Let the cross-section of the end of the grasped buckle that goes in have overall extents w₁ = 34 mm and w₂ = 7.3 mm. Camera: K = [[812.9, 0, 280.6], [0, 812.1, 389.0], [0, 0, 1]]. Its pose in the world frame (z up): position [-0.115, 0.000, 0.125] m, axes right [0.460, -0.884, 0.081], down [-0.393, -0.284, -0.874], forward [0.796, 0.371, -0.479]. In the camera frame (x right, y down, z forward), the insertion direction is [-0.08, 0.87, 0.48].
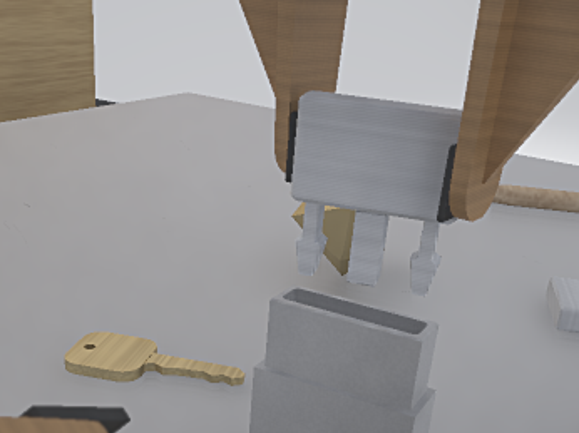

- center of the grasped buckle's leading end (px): (363, 280)
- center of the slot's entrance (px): (353, 310)
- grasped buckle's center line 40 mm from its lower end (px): (388, 104)
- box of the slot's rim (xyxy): [280, 287, 429, 335]
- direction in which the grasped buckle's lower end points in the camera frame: [-0.09, 0.88, 0.47]
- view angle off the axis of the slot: 67 deg
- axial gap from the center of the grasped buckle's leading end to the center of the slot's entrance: 7 mm
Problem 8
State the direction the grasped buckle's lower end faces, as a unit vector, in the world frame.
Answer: [-0.01, 0.00, -1.00]
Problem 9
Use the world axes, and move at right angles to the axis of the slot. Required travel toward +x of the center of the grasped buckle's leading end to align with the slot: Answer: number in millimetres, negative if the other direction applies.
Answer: -3
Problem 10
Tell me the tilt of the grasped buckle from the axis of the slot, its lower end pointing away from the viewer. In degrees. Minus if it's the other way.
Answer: -1
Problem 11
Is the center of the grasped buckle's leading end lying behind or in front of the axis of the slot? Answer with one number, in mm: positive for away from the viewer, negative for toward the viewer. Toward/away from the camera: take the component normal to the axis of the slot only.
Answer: 3
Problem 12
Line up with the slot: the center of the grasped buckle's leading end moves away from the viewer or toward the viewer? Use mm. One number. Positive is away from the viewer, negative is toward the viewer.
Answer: -3
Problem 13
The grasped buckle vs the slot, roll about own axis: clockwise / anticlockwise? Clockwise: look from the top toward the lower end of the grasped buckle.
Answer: anticlockwise
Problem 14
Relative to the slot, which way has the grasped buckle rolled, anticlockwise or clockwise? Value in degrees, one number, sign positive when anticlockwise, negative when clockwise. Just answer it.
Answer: 12
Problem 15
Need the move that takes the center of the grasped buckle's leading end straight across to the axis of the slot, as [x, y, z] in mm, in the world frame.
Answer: [-3.0, 0.3, 0.0]
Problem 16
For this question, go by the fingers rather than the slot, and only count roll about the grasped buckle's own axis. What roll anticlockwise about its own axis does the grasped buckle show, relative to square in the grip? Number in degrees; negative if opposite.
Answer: 20
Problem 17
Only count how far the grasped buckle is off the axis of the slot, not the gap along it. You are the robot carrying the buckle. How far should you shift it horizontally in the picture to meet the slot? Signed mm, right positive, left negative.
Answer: -1 mm
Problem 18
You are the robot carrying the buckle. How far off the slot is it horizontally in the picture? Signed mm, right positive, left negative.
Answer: +1 mm
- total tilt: 1 deg
